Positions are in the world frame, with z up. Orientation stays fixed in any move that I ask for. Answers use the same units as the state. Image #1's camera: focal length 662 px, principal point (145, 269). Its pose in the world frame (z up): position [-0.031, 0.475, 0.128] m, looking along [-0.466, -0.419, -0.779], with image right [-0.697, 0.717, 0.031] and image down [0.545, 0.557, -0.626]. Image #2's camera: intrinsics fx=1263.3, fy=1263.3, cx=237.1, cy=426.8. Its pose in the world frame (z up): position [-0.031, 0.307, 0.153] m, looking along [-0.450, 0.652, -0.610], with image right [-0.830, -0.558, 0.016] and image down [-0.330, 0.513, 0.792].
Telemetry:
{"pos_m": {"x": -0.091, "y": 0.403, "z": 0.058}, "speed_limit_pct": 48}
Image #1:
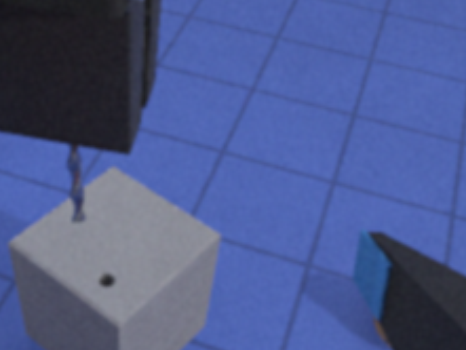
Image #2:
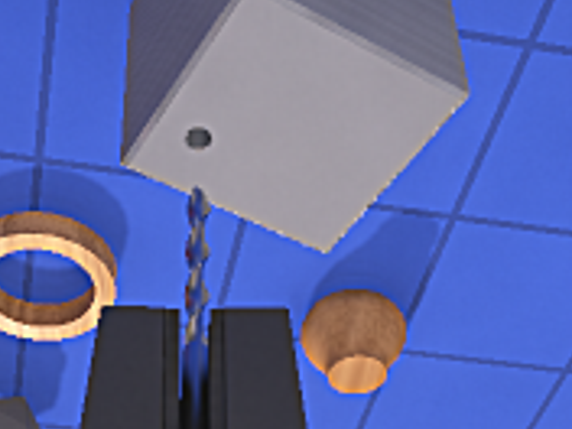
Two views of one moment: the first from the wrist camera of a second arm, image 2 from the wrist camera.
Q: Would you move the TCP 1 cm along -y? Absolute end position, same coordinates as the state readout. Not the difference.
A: {"x": -0.091, "y": 0.393, "z": 0.058}

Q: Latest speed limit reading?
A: 48%

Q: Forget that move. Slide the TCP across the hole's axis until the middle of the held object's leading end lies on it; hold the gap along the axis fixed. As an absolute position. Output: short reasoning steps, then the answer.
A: Now at {"x": -0.091, "y": 0.403, "z": 0.058}
Move by {"x": -0.003, "y": 0.005, "z": 0.000}
x: -0.091 - 0.003 = -0.094
y: 0.403 + 0.005 = 0.408
z: 0.058 + 0.000 = 0.058
So: {"x": -0.094, "y": 0.408, "z": 0.058}
